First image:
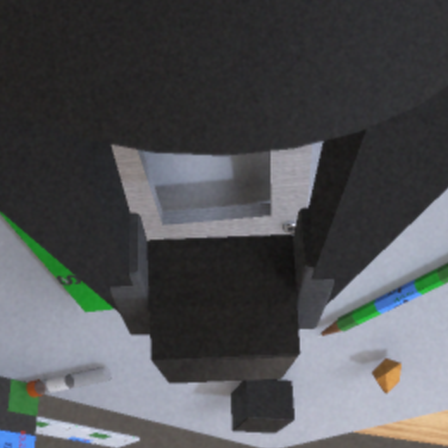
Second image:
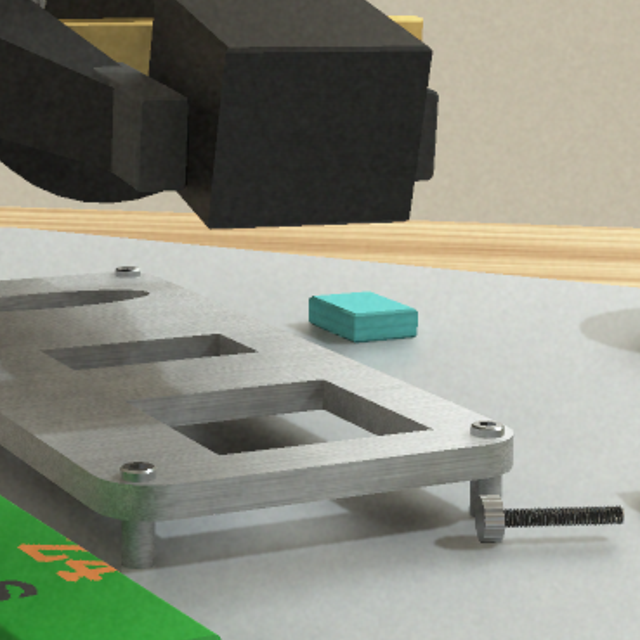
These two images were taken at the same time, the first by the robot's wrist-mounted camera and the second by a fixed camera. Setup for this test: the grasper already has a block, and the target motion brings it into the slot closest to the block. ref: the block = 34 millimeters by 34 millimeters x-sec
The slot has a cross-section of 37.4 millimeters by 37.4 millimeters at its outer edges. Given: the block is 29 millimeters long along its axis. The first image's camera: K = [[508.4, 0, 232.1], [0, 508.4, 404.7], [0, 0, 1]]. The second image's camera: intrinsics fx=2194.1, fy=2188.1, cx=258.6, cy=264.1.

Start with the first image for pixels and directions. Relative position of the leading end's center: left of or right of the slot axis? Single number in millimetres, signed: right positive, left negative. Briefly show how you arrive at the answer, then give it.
Leading end at [220, 263], slot at [209, 180]
Gap along the axis ≈ 35.7 mm
Pushed straight in, it lands at [217, 157]
Its miss has a component of 8.4 px right
Scale that way ≈ 3.37 px/mm
Offset = 8.4 / 3.37 = 2.5 mm
So: 2.5
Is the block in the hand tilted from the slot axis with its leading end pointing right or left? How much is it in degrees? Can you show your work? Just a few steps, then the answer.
Leading end at [220, 263]
20 mm back along its center line: [224, 336]
If it were straight, that would be at [222, 330]
The difference has a component of 1.4 px right
At about 3.87 px/mm, that's 1.4 / 3.87 = 0.4 mm
Its back end leans asin(0.4 / 20) = 1° that way, so its leading end points left
So: 1° left
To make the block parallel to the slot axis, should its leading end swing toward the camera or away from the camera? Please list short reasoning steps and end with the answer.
If it were straight, the block would be seen about 56° from end-on
It's seen about 69° from end-on
Its back end leans 69 - 56 = 13° away from the camera, so its leading end points toward the camera
So: Away
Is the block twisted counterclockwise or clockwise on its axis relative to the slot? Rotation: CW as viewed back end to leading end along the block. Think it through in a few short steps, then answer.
Across its leading end, its midline runs from [159, 265] to [282, 260]
Matched to the slot, that would run from [160, 267] to [282, 258]
So it's rolled about 5° clockwise
So: Clockwise
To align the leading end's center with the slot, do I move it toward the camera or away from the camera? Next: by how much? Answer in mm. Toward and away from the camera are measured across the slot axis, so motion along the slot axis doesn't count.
9.0 mm away
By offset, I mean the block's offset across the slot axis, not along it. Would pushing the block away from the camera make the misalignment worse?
No
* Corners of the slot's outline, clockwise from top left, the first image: [133, 136], [269, 122], [271, 215], [162, 225]
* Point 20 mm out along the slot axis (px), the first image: [210, 235]
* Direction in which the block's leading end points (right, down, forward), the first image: [-0.05, -0.99, 0.10]
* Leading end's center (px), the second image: [271, 188]
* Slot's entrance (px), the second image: [274, 414]
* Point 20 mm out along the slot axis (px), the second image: [276, 293]
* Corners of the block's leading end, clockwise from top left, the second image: [145, 156], [327, 151], [403, 222], [209, 229]
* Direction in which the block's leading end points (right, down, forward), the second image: [-0.10, 0.92, 0.38]
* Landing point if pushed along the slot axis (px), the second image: [269, 400]
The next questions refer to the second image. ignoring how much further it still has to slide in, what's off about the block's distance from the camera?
it's too far
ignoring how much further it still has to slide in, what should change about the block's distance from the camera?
make it closer
